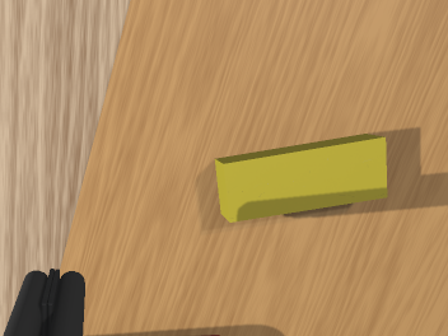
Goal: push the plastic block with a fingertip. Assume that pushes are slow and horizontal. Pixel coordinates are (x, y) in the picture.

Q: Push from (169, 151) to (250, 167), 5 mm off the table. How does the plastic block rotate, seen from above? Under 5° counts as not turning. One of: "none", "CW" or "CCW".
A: none
